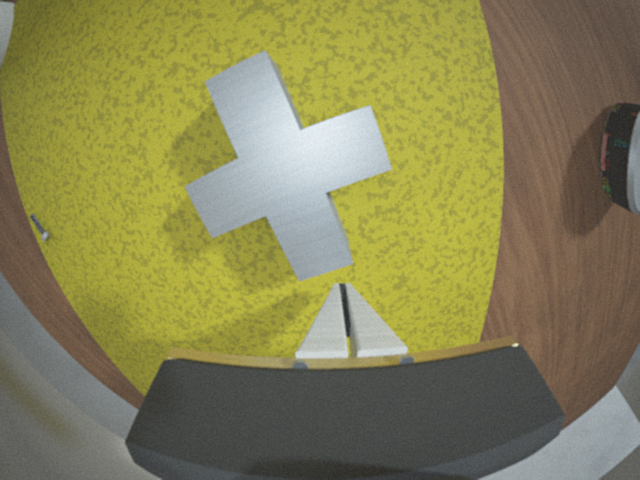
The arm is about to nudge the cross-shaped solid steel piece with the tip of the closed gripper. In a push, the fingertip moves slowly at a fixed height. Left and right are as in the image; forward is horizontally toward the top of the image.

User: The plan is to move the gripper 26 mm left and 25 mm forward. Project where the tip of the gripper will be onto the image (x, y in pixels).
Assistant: [287, 245]

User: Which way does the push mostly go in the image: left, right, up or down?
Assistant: left

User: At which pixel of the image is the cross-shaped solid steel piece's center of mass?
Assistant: [286, 168]

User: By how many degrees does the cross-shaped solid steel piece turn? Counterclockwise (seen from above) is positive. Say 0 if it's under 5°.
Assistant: -16

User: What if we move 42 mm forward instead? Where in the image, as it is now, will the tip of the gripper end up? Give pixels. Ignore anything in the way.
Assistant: [345, 210]

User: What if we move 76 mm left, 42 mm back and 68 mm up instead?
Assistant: [182, 434]
